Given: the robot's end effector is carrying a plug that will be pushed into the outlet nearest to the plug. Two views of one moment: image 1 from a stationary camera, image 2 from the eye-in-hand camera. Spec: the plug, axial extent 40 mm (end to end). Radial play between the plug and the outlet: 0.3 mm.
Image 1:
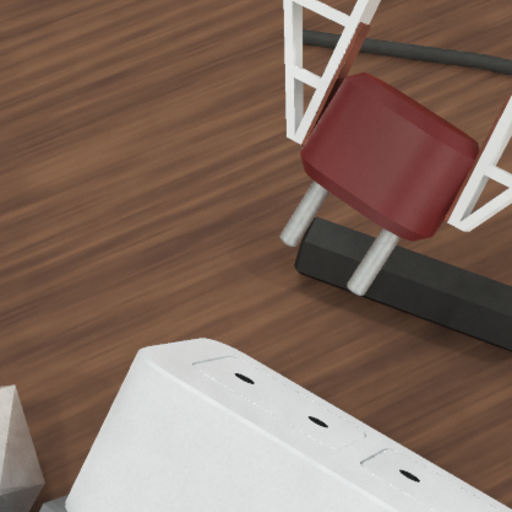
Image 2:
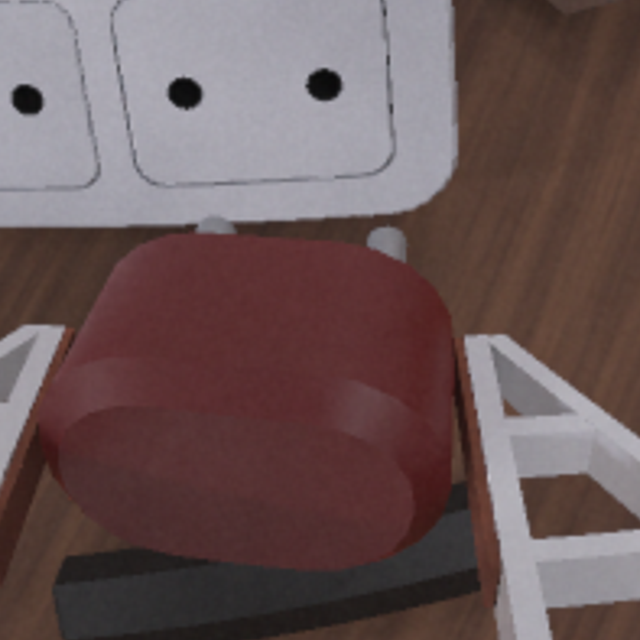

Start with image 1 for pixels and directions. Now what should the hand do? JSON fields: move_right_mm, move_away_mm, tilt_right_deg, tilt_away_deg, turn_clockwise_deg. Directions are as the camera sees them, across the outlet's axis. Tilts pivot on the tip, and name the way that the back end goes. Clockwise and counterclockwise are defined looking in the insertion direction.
{"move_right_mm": 5.6, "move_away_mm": -6.5, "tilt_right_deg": -5, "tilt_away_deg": 3, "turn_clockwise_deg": -4}
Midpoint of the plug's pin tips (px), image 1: (320, 266)
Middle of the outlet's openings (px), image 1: (281, 400)
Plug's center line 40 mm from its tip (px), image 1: (419, 108)
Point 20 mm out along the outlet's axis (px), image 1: (322, 319)
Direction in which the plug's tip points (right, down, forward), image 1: [-0.50, 0.82, 0.28]
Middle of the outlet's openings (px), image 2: (254, 89)
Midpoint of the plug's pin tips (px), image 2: (301, 236)
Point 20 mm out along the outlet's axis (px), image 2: (241, 162)
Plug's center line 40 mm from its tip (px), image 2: (231, 492)
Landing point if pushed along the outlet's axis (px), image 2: (308, 118)
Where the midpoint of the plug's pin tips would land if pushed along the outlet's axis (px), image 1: (261, 382)
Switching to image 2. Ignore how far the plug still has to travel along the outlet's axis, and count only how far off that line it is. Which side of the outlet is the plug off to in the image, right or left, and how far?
Right, 8 mm
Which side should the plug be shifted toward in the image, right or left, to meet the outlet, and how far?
Left, 8 mm
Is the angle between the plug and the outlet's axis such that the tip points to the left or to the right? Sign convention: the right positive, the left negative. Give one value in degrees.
6
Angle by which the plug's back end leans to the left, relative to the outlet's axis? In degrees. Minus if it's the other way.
6
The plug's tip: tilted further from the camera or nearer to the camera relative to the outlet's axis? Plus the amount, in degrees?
Further, 1°
